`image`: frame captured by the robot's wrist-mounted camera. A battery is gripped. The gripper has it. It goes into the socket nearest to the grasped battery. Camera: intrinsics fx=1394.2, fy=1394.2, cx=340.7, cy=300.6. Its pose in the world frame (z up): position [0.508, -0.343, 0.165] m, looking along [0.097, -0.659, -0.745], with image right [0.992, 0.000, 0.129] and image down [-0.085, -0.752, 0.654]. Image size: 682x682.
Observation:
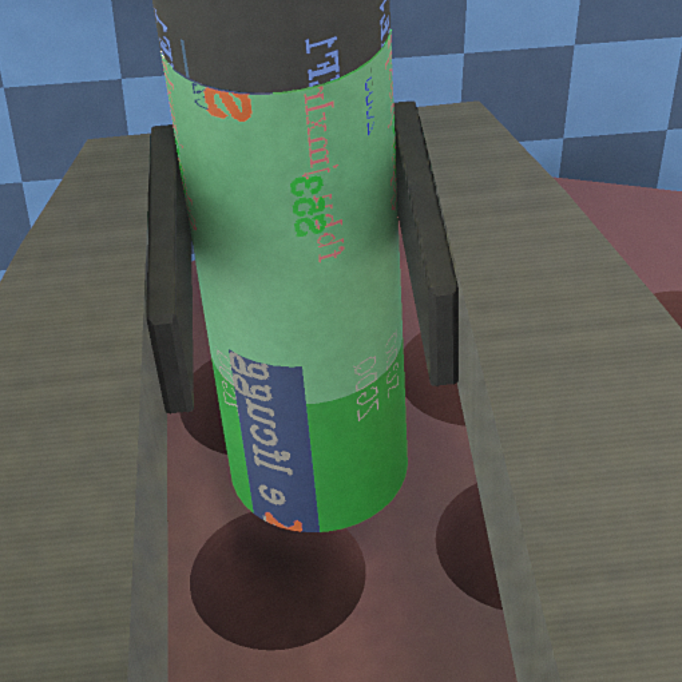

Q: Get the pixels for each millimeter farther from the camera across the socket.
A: 7.4
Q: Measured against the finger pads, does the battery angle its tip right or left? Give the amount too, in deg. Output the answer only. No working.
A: 0°
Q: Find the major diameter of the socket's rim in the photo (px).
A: 177 px
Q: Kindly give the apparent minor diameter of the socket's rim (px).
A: 142 px
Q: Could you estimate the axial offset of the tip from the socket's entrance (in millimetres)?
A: 14 mm
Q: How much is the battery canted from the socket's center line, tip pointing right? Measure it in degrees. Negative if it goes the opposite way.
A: 0
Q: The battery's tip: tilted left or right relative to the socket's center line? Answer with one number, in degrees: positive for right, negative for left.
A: 0
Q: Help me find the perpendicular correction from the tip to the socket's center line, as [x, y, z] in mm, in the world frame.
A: [-5.8, -0.3, 2.2]
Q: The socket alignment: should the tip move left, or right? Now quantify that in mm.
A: left, 6 mm
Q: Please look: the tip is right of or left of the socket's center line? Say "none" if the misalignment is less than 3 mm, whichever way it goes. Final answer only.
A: right
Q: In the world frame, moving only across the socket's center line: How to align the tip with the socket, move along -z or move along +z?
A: +z
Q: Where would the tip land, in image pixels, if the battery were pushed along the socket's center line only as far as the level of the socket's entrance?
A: (328, 551)
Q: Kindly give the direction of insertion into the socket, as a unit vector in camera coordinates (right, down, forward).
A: [0.06, 0.75, 0.66]
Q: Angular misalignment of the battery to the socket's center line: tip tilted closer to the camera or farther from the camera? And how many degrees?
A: 0°
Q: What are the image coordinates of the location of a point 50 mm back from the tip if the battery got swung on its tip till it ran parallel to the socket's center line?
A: (276, 44)
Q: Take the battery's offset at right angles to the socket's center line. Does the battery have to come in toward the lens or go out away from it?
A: in
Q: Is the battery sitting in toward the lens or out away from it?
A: out
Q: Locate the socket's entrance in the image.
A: (277, 575)
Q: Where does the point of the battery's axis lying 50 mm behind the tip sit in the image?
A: (276, 44)
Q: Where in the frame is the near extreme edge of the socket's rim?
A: (285, 649)
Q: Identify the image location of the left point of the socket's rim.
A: (189, 586)
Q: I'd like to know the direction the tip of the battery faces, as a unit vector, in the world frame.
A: [0.06, -1.00, 0.00]
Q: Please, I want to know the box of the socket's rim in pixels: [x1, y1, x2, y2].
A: [190, 506, 365, 650]
